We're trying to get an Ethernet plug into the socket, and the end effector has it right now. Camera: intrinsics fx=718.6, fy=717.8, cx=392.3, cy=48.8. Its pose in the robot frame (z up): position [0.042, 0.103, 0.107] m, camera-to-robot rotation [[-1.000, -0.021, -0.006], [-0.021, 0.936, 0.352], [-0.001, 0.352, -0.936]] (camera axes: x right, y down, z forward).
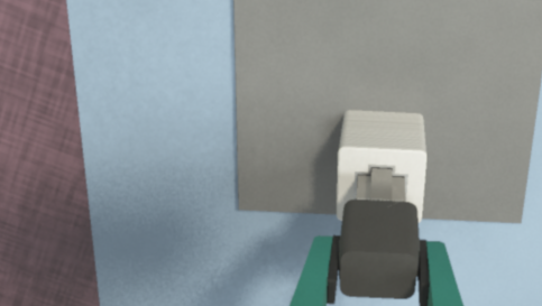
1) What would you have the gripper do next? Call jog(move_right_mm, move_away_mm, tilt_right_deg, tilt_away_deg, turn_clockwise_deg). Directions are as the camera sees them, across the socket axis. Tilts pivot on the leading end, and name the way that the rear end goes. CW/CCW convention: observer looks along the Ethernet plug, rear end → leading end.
jog(-0.1, 0.0, 0, 0, 0)
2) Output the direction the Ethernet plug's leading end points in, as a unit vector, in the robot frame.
[0.00, 0.00, -1.00]
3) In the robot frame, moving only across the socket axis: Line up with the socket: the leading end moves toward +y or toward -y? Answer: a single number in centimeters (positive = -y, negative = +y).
0.00
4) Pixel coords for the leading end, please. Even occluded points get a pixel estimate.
(380, 187)
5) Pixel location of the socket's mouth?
(380, 187)
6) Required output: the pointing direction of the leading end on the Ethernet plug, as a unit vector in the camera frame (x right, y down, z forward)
[0.00, -0.35, 0.94]
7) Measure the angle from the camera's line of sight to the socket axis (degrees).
32°
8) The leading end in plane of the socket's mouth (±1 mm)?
Yes
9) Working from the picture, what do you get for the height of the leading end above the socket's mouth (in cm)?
0.02 cm
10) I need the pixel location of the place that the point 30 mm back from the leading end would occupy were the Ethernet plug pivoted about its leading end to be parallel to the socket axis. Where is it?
(378, 262)
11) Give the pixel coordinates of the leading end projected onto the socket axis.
(380, 187)
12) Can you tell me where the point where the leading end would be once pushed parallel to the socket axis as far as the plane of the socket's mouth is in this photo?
(380, 187)
